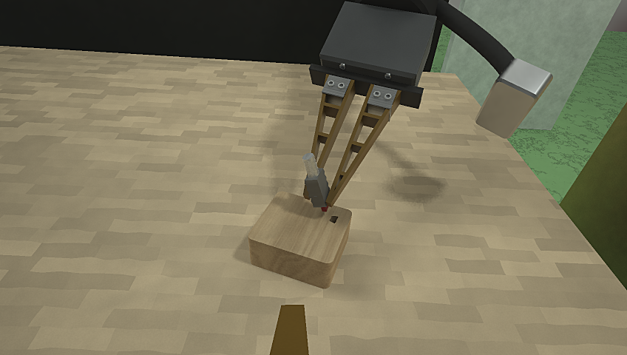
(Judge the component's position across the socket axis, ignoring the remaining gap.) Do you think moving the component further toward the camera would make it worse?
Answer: No

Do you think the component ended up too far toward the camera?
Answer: No

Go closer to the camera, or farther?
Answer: Closer.

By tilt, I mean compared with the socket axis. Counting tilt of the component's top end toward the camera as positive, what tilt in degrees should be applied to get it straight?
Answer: 4°

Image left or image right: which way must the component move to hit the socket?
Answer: Image right

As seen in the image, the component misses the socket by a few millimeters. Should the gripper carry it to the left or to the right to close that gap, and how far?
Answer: To the right, 6.4 mm

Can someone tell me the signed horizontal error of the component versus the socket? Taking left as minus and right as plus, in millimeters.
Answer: -6.4 mm

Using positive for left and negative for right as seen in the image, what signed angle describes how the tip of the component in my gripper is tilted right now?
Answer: -19°
